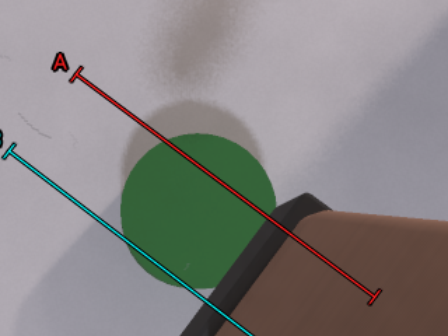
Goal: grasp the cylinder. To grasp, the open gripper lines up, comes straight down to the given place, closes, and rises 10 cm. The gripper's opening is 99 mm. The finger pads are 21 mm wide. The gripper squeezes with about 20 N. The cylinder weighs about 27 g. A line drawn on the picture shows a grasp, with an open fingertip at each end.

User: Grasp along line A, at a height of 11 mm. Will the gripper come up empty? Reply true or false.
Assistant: false
